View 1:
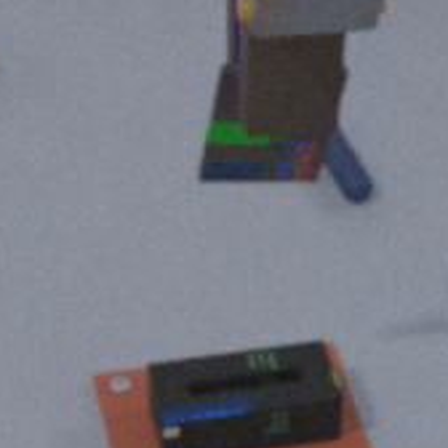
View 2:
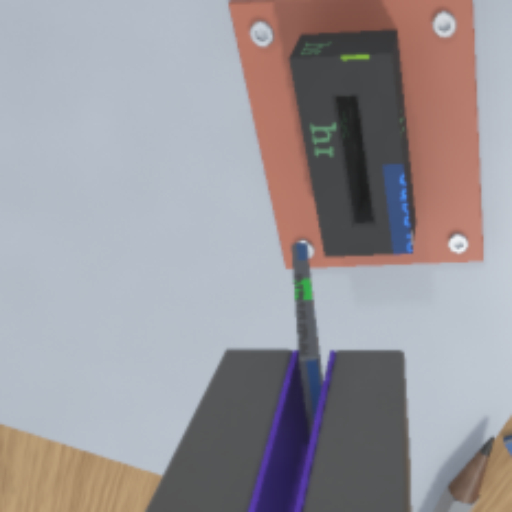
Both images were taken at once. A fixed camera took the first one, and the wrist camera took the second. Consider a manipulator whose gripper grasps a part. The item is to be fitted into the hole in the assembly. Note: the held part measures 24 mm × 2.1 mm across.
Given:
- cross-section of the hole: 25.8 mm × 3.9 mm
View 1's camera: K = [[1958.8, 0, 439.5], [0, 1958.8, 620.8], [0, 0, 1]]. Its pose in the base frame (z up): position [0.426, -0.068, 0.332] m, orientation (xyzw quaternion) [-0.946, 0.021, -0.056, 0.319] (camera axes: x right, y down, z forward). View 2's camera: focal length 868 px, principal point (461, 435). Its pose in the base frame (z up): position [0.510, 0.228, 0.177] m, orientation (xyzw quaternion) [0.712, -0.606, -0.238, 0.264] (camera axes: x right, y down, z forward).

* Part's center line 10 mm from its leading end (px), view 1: (266, 145)
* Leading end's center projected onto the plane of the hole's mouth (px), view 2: (352, 155)
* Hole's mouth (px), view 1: (245, 380)

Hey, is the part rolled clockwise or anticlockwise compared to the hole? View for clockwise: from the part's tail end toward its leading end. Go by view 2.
Clockwise
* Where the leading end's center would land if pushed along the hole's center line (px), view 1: (252, 378)

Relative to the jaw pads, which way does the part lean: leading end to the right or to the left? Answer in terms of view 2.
Left
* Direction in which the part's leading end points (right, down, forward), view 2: [-0.18, -0.57, 0.80]
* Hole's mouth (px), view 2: (355, 163)

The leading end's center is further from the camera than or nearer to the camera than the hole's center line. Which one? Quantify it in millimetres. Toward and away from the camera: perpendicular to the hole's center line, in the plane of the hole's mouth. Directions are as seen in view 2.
Nearer, 2 mm

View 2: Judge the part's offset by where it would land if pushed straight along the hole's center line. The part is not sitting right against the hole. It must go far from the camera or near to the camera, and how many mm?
Far from the camera, by 2 mm.
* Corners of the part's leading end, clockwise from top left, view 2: (291, 243), (306, 241), (324, 390), (310, 392)
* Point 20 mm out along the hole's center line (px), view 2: (343, 212)
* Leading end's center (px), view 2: (308, 321)
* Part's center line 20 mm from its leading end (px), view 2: (315, 394)
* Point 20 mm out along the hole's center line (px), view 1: (246, 315)
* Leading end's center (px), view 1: (257, 178)

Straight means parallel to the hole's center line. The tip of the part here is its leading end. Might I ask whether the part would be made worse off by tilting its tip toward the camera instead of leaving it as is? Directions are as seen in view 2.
No
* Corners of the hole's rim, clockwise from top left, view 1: (186, 382), (299, 366), (303, 378), (190, 394)

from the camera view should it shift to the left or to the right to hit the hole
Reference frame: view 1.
to the left

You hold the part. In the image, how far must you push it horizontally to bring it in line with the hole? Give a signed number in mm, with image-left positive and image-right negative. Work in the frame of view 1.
+2 mm
